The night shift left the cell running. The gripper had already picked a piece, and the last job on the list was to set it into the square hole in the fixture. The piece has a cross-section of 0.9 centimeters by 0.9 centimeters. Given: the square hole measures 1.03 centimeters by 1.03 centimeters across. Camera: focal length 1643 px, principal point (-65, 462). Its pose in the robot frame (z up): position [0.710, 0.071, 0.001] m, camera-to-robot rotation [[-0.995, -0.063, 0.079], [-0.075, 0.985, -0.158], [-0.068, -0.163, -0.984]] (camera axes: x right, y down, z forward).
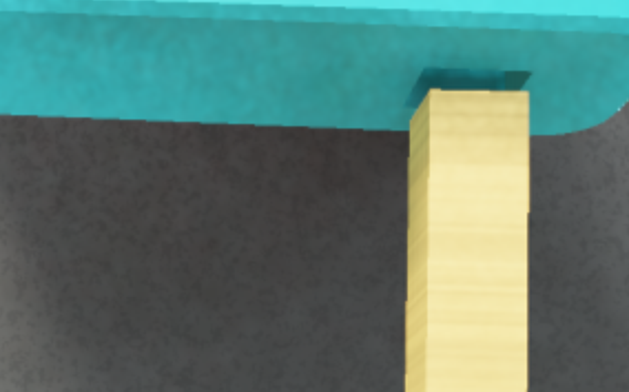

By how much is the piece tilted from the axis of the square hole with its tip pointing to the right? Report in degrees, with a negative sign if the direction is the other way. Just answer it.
0
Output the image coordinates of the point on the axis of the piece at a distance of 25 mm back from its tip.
(464, 361)
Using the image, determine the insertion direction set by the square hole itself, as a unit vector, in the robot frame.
[0.01, -1.00, 0.00]
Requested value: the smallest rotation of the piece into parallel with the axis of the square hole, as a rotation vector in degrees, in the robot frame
[2, 0, -1]
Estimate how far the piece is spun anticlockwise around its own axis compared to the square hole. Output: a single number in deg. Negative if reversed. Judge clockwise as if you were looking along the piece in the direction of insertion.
0
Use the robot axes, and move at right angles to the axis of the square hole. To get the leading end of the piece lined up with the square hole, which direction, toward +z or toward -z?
-z
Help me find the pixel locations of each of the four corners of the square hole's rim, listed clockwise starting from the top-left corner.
(424, 67), (533, 71), (504, 111), (402, 107)
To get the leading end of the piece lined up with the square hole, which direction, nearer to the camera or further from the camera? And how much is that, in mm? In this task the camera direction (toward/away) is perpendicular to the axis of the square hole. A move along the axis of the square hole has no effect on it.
further, 4.0 mm
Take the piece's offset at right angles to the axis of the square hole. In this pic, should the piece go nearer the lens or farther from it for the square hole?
Farther
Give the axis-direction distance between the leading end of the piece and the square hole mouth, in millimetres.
3.4 mm
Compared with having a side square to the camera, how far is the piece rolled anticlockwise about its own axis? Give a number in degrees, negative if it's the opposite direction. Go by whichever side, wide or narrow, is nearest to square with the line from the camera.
-14
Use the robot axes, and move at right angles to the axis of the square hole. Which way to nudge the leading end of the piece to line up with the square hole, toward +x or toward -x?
-x
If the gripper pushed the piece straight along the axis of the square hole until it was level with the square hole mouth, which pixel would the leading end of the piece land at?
(467, 74)
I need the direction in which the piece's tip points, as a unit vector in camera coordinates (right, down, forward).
[0.05, -0.99, 0.12]
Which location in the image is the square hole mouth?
(465, 90)
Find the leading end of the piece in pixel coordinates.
(467, 107)
